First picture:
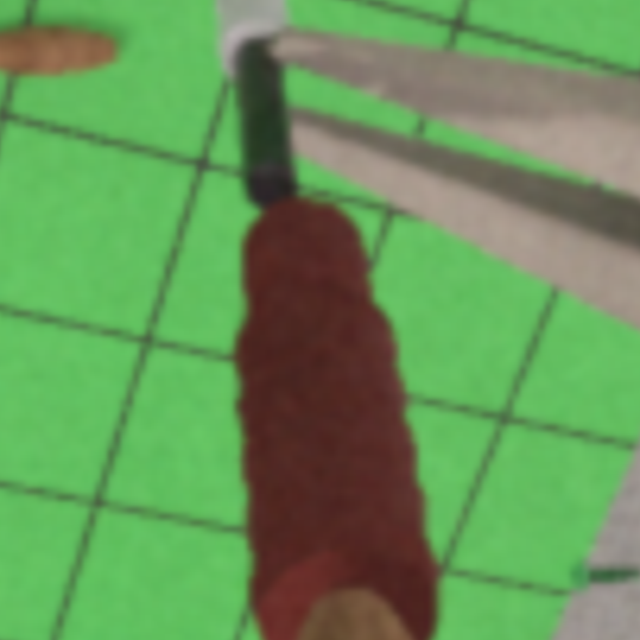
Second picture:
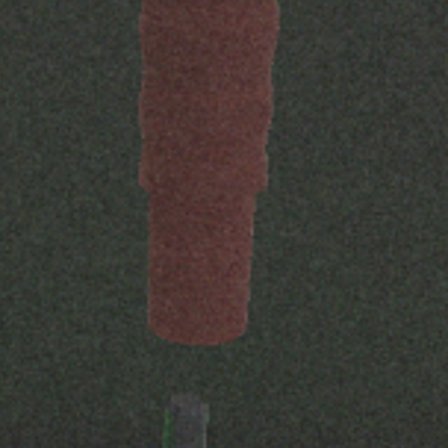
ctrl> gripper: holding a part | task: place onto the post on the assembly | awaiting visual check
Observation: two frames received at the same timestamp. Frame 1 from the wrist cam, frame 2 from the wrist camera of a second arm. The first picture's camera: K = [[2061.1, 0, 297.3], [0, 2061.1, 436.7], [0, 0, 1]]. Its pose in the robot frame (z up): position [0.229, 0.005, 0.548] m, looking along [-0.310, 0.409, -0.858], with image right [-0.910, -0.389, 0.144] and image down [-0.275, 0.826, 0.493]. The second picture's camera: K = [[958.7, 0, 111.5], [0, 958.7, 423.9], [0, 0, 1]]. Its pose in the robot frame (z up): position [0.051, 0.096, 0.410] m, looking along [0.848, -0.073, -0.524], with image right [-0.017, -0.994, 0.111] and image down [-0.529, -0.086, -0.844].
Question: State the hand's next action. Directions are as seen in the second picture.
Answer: Move the part 1.1 mm left and 2.4 mm farther from the camera. Then guide it straight on.
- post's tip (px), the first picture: (271, 191)
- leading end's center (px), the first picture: (302, 251)
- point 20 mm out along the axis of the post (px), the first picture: (281, 286)
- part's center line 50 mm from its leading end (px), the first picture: (340, 550)
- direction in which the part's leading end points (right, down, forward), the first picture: [-0.06, -0.58, 0.82]
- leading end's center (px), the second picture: (196, 325)
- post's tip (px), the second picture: (186, 400)
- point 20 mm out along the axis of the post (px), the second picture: (191, 267)
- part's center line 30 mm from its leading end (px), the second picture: (206, 92)
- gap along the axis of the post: 12.7 mm
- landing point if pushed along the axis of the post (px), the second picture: (193, 409)
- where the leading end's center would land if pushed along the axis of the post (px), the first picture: (295, 193)
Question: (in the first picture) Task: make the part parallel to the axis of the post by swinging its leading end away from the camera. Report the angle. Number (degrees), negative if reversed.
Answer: 0.0
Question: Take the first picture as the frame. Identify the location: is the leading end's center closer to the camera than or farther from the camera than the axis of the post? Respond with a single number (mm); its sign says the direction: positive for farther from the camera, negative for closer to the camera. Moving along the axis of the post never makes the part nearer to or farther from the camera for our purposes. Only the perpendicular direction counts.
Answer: 0.5
